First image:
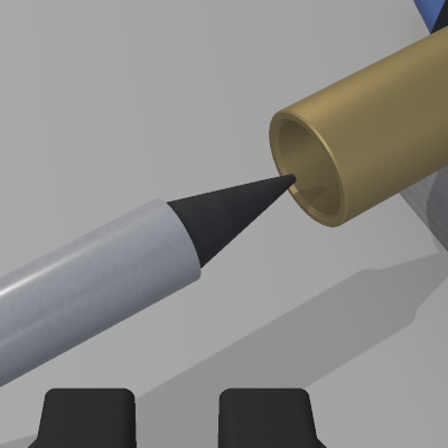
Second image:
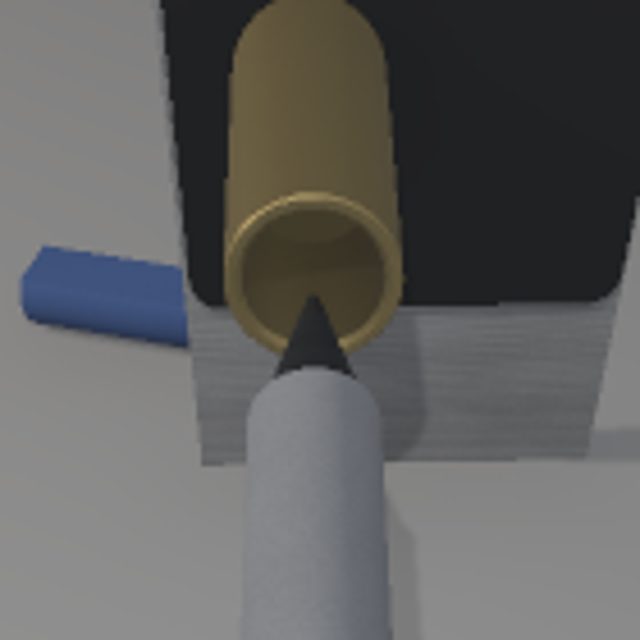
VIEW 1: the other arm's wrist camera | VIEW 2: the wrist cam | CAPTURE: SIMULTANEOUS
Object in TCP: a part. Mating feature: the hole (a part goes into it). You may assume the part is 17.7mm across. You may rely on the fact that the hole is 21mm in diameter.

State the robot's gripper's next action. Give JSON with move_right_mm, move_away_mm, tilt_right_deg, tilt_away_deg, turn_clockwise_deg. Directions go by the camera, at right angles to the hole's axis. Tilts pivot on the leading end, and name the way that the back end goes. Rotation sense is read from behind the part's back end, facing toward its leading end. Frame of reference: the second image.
{"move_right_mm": 0.1, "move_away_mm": -0.7, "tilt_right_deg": 0, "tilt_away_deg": 0, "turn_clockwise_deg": 0}
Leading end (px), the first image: [293, 177]
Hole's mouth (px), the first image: [305, 170]
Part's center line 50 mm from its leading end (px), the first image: [74, 292]
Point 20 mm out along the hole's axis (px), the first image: [222, 214]
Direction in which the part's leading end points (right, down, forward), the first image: [0.85, -0.44, 0.28]
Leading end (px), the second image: [313, 299]
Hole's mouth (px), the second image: [313, 284]
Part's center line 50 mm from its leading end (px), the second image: [315, 544]
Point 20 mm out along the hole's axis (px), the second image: [315, 371]
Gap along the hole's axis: 2.7 mm
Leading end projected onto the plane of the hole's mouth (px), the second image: [313, 288]
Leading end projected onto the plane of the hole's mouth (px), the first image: [304, 171]
